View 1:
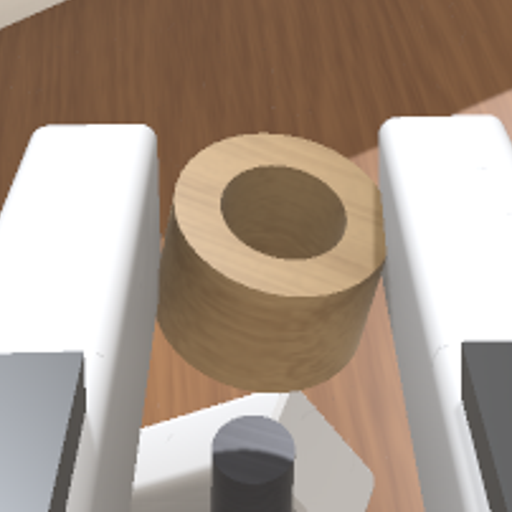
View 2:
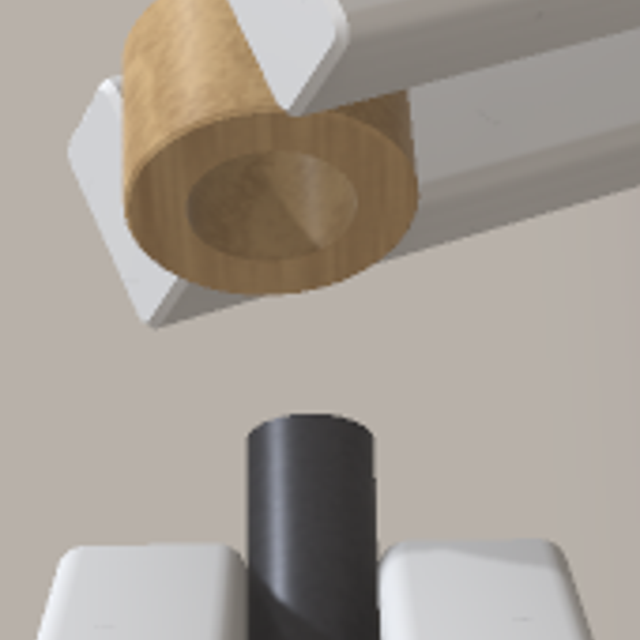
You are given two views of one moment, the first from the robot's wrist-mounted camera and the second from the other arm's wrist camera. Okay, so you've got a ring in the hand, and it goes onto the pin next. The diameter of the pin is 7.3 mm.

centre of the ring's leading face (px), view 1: (258, 309)
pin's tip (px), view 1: (253, 448)
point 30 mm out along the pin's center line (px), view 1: (260, 201)
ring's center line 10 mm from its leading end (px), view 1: (279, 226)
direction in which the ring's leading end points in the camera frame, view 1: [-0.18, 0.80, 0.58]
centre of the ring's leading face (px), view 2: (271, 207)
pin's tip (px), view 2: (310, 442)
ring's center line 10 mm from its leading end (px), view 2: (264, 84)
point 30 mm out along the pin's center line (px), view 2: (302, 12)
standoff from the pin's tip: 15.3 mm
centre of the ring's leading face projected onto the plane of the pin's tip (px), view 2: (273, 438)
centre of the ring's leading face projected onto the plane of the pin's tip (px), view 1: (254, 428)
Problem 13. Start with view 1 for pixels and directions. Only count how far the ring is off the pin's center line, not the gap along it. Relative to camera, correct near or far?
Near
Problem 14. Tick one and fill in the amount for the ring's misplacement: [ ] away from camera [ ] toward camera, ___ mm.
Away from camera, 2.1 mm
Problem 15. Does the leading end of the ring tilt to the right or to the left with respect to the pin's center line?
left
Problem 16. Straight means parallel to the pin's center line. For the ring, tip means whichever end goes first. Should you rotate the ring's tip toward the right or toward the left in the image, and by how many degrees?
Toward the right, 9.0°
